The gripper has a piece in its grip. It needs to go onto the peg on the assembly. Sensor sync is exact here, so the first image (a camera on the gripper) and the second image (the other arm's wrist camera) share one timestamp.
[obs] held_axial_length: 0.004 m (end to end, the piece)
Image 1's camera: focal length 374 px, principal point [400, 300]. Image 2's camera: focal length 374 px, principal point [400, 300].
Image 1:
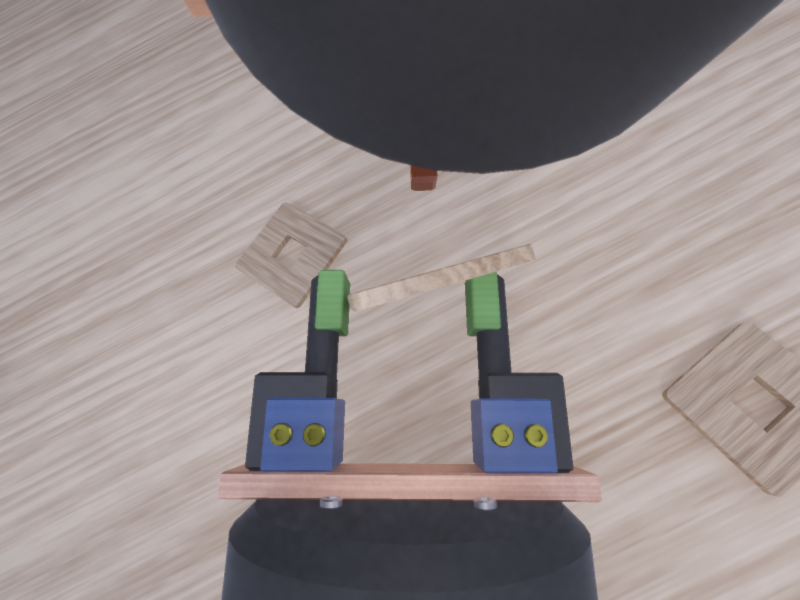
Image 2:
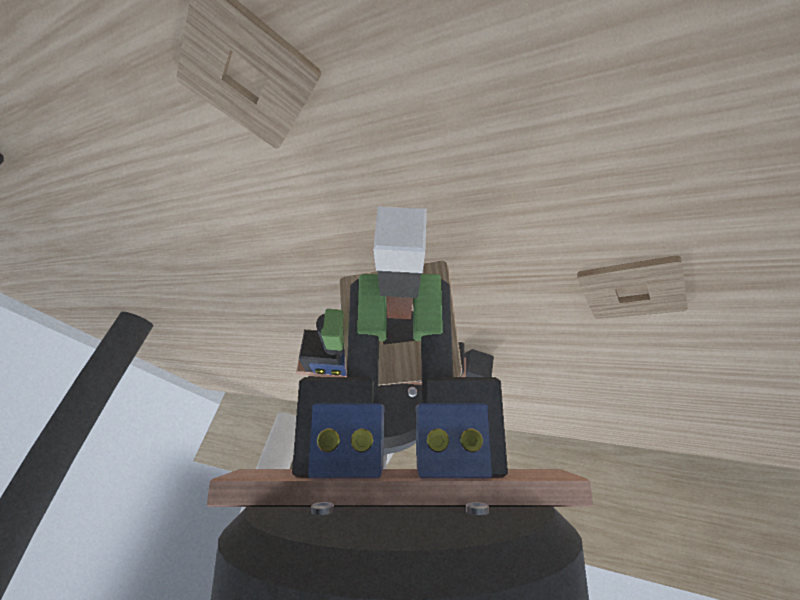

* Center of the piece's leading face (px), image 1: [423, 273]
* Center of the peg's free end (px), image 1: [424, 186]
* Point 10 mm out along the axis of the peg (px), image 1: [425, 218]
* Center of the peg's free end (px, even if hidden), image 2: [399, 308]
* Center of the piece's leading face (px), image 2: [396, 324]
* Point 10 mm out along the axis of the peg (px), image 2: [399, 318]
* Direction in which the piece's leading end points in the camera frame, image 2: [-0.23, -0.15, -0.96]
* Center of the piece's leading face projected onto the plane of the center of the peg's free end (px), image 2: [396, 300]
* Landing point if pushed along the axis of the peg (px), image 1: [419, 191]
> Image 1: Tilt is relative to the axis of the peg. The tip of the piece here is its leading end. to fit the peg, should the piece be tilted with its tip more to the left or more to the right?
right
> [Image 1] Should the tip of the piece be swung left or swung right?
It should be swung right.
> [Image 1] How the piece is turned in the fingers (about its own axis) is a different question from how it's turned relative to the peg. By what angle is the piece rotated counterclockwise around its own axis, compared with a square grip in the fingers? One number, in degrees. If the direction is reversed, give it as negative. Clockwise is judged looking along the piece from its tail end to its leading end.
-11
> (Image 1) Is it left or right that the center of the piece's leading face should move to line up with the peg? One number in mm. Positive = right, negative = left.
1.6
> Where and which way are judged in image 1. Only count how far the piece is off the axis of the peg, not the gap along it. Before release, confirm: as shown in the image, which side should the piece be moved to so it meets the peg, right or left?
Right
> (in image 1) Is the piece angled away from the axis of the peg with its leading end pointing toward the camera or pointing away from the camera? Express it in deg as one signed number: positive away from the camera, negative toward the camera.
-14
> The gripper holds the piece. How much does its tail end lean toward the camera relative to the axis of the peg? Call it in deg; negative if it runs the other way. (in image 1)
-14
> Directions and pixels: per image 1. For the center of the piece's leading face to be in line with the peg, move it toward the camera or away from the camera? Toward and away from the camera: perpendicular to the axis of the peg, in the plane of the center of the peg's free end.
Toward
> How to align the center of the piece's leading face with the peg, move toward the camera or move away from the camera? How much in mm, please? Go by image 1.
2.7 mm toward
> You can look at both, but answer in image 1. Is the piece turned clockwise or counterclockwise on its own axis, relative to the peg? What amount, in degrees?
8° clockwise
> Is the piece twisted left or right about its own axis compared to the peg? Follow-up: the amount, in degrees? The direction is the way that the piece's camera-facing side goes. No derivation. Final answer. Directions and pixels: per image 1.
8° right
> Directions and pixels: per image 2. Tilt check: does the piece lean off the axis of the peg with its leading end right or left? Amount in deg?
14° left
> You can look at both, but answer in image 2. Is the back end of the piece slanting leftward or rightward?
It slants rightward.
